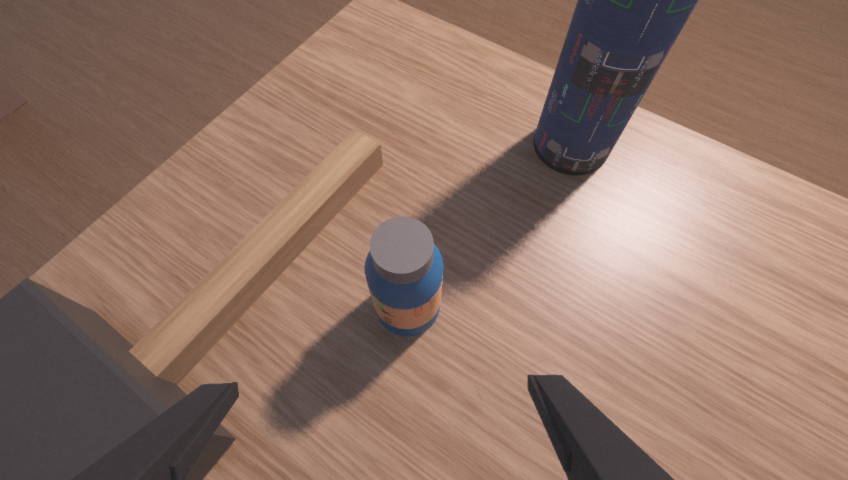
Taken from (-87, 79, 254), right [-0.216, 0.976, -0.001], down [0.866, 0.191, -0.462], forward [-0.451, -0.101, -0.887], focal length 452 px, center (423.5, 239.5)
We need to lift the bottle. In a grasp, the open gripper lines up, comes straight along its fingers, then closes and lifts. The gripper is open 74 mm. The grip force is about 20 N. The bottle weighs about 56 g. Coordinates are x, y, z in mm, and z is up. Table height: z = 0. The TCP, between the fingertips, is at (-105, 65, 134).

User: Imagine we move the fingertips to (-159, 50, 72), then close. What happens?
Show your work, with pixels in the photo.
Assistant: Open fingertips: (310, 277) and (479, 273)
Their height above the table: 72 mm
Way in: clear.
The fingers overlap it by 5 mm from their tips.
They only catch its edge, so the first finger pushes it aside.
Answer: A finger catches its edge, and pushes it aside.

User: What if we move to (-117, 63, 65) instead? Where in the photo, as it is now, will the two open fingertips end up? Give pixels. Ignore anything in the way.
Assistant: (310, 385) and (493, 380)

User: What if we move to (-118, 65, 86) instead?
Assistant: (301, 375) and (504, 369)
